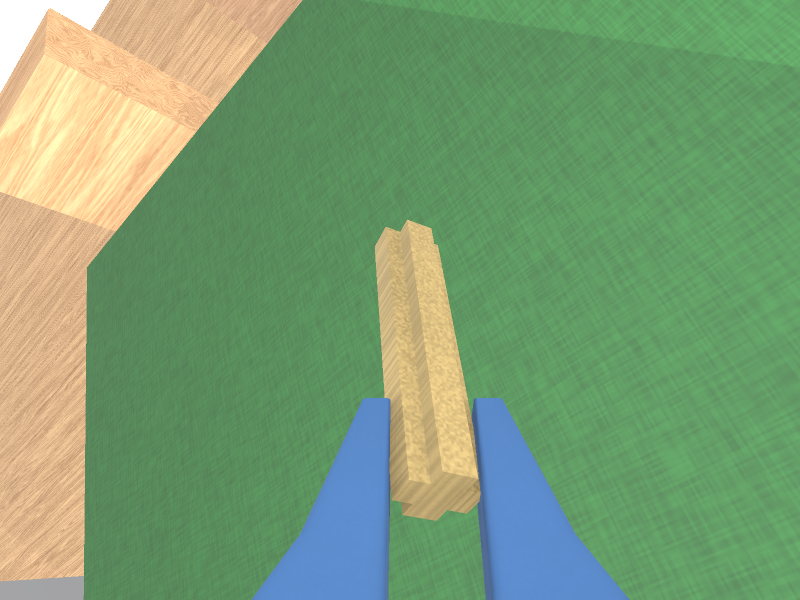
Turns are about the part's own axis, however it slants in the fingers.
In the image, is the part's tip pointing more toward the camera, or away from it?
Away
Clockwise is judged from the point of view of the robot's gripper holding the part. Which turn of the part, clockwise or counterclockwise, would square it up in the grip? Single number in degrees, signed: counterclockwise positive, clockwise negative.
+26
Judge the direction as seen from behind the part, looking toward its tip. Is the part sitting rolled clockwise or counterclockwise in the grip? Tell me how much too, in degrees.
Clockwise, 26°
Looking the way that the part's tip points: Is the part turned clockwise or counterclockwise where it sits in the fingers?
Clockwise
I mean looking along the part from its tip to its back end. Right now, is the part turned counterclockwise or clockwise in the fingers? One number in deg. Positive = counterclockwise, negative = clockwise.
+26
